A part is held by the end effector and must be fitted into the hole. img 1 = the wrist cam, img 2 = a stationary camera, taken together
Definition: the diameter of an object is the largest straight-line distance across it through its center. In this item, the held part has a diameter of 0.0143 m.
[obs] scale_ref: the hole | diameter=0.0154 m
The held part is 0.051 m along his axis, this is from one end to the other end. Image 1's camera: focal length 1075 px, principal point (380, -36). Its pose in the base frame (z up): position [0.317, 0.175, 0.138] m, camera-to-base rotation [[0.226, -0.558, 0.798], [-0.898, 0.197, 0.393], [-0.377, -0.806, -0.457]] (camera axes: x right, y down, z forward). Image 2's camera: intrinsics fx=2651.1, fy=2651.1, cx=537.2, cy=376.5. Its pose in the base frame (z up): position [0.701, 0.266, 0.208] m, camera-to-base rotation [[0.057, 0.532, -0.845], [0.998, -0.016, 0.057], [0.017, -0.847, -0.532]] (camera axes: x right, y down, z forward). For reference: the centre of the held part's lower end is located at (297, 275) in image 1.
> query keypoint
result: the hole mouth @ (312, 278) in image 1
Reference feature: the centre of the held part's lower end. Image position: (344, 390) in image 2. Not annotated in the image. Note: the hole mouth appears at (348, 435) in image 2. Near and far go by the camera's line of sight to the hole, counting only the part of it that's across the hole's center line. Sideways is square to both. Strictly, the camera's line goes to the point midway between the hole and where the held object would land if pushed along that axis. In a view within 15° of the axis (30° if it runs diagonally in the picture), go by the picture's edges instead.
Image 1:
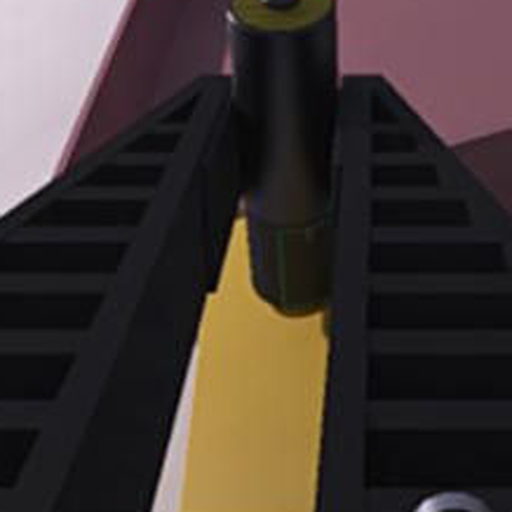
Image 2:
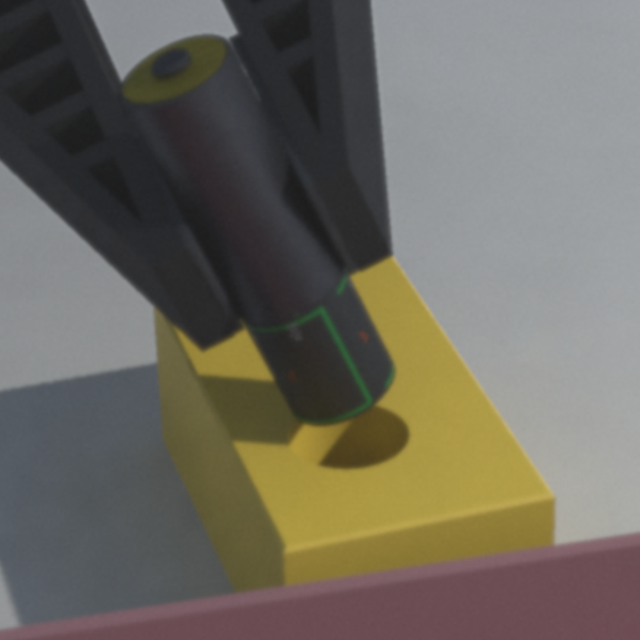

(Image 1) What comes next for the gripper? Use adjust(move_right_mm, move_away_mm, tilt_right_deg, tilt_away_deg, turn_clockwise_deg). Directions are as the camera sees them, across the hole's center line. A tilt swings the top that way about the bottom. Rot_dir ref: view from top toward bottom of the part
adjust(1.8, 2.8, -19, 11, 0)
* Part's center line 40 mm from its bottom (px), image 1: (285, 64)
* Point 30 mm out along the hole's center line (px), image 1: (229, 139)
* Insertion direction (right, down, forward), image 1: [0.38, 0.81, 0.46]
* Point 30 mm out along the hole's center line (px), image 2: (343, 225)
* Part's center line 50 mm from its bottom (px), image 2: (173, 68)
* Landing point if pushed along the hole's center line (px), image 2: (345, 420)
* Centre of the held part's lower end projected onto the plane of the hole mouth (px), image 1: (309, 295)
